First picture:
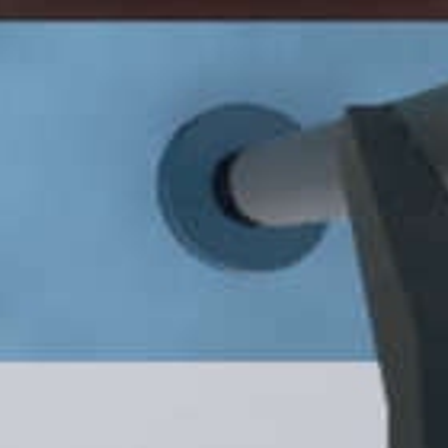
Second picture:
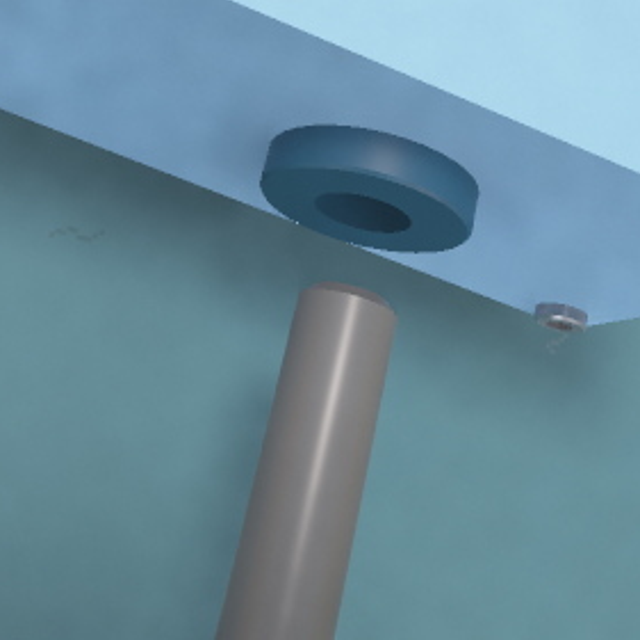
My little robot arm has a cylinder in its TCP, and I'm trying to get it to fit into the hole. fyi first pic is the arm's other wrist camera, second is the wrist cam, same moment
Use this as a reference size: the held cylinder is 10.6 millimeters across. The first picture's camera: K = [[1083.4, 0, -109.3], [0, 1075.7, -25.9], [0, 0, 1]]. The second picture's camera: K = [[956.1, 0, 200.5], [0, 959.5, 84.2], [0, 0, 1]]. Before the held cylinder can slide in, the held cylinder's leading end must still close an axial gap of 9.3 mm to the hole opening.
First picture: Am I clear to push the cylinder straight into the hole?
No. Move the cylinder 0.6 mm to the far side. Then slide it straight in.
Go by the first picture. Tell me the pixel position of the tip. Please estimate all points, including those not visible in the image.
(268, 184)
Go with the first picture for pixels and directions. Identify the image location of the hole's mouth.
(249, 187)
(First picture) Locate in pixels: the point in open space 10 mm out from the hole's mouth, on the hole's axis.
(274, 181)
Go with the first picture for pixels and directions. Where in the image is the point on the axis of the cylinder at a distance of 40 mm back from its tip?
(410, 155)
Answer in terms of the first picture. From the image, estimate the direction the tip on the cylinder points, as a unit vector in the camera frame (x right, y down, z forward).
[0.00, 0.26, 0.97]
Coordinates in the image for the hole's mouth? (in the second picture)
(362, 213)
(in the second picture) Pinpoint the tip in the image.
(350, 295)
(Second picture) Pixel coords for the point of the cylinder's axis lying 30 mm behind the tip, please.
(281, 604)
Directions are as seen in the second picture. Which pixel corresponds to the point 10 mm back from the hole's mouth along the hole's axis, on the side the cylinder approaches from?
(342, 300)
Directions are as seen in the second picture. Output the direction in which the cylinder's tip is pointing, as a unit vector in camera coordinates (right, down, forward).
[0.28, -0.87, 0.42]
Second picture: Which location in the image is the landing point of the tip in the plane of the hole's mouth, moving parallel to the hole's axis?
(367, 214)
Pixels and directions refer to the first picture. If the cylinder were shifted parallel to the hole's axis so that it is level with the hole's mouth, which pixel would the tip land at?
(245, 189)
